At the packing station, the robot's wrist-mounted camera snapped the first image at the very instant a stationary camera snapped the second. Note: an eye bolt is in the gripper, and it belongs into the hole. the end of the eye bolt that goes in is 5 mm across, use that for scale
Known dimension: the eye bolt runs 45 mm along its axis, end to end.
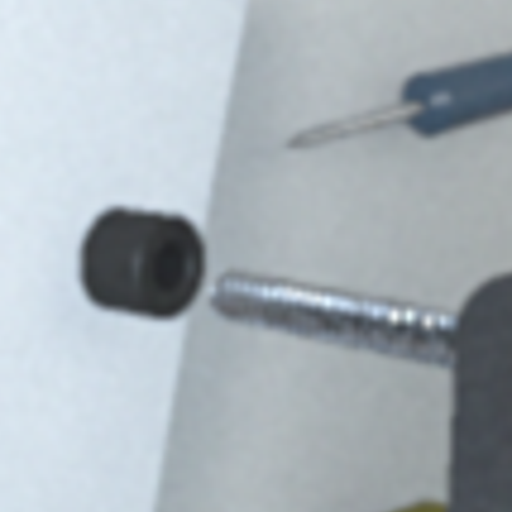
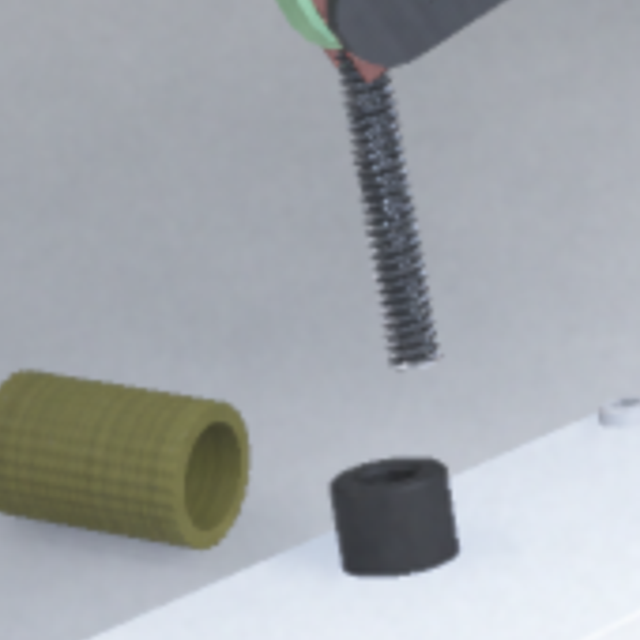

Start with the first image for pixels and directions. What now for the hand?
Swing the eye bolt's back end 3.0° closer to the camera, pivoting on its tip. Shift the eye bolt 1.6 mm up in the image and 4.1 mm farther from the camera. Then guide it straight in.
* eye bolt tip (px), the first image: (223, 293)
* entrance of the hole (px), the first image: (173, 267)
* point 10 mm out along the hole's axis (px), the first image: (251, 280)
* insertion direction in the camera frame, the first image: [-0.83, -0.16, 0.54]
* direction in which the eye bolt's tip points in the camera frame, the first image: [-0.85, -0.19, 0.49]
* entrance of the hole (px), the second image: (387, 473)
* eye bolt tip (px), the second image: (415, 363)
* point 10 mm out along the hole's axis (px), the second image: (370, 368)
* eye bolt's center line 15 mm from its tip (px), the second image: (386, 200)
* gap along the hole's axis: 10.2 mm
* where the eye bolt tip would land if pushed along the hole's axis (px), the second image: (432, 471)
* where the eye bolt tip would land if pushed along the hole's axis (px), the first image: (144, 279)
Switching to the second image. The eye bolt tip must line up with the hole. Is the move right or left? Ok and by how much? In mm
4.0 mm left
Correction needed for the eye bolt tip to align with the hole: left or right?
left
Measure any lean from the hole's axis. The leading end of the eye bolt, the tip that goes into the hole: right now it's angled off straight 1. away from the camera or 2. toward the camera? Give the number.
2
